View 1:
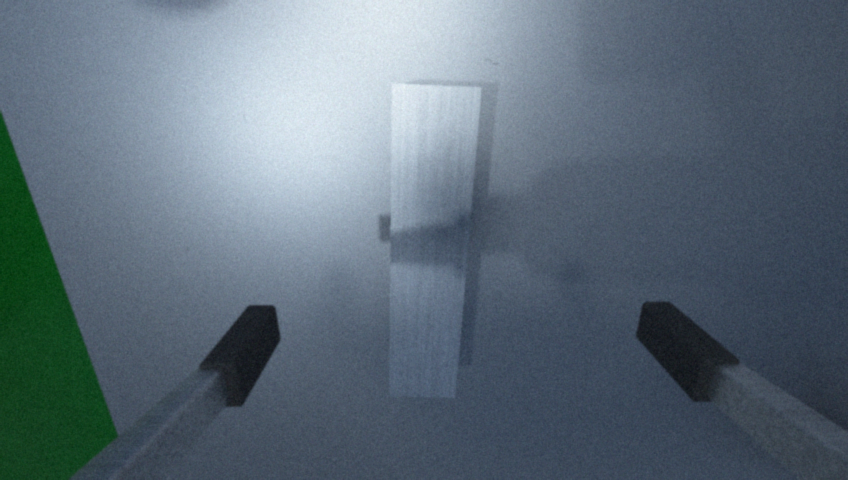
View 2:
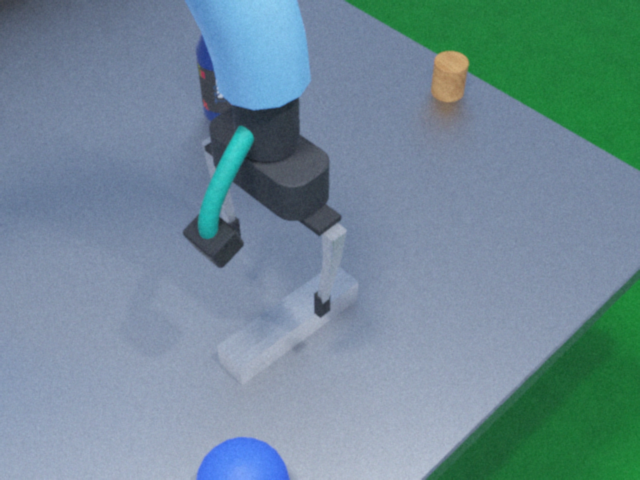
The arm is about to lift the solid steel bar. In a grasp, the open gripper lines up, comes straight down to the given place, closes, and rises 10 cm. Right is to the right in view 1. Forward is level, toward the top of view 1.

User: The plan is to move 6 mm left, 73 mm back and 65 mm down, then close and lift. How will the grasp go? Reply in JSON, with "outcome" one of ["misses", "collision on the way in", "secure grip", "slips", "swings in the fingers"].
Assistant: {"outcome": "swings in the fingers"}

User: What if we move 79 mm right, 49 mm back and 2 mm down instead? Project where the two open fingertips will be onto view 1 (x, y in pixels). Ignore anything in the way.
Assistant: (540, 447) and (844, 444)

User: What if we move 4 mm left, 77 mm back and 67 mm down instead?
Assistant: (335, 380) and (532, 378)

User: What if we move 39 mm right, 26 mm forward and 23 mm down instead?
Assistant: (417, 210) and (740, 207)

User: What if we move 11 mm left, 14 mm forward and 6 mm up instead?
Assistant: (221, 290) and (619, 286)

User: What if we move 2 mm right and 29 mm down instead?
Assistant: (314, 276) and (601, 274)

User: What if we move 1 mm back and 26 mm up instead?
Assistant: (239, 392) and (697, 388)

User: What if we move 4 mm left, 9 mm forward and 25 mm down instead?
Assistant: (290, 257) and (592, 255)
